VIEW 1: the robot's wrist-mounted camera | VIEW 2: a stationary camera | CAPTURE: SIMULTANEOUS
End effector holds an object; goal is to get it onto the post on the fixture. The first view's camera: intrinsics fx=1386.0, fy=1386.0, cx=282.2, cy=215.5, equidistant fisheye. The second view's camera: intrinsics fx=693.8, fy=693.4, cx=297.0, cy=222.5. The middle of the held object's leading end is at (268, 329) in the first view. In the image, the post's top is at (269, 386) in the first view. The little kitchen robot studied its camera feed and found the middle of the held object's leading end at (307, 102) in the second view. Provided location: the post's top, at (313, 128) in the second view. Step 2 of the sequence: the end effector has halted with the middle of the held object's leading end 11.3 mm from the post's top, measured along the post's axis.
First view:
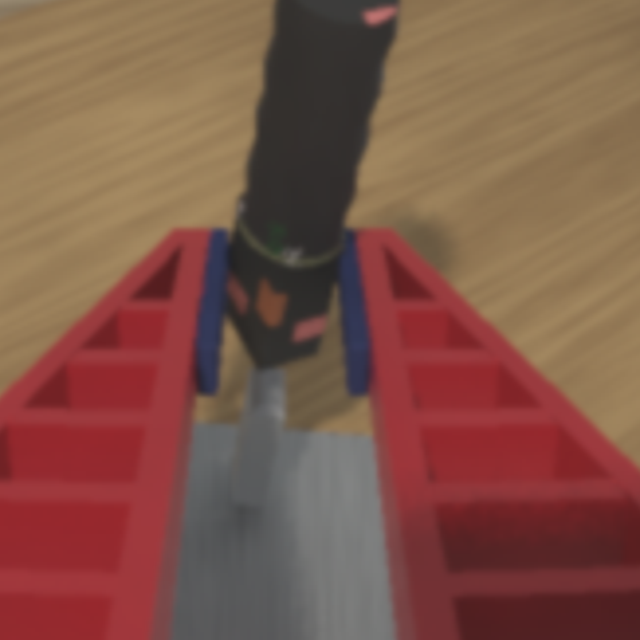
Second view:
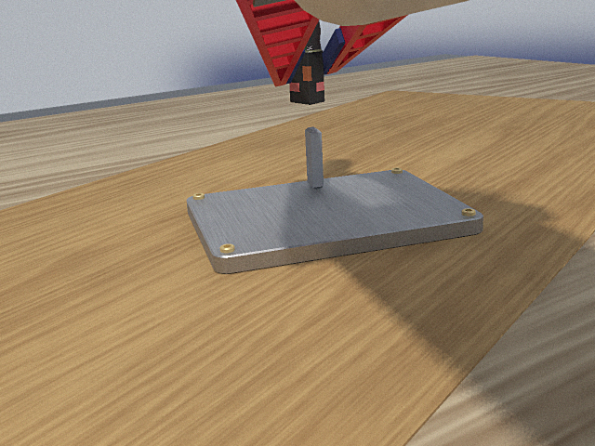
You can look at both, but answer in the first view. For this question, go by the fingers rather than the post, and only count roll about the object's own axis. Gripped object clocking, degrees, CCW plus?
+26.5°
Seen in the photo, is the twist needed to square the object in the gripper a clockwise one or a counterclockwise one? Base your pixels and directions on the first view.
It's a clockwise twist.
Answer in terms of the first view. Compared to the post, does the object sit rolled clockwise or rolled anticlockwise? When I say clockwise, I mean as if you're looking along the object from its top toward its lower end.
Anticlockwise
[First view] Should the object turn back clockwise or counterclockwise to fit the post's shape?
clockwise
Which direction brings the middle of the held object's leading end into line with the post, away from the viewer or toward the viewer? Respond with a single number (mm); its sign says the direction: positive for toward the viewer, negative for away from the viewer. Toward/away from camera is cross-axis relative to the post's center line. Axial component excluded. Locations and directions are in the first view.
0.9
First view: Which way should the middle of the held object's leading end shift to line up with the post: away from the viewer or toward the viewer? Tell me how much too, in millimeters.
Toward, 0.9 mm
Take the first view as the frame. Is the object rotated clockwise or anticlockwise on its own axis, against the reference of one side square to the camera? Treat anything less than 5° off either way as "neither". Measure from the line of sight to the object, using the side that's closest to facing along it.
Anticlockwise
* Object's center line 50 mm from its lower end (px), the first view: (330, 40)
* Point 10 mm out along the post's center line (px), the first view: (279, 342)
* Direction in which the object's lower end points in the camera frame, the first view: [-0.14, 0.68, 0.72]
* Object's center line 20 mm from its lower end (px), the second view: (305, 54)
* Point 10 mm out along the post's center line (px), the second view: (312, 105)
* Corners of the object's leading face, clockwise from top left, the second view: (289, 102), (305, 99), (325, 101), (309, 105)
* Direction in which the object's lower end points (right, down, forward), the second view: [0.05, 0.94, 0.33]
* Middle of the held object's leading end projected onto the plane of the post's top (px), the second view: (308, 128)
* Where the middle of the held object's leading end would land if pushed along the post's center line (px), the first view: (257, 379)
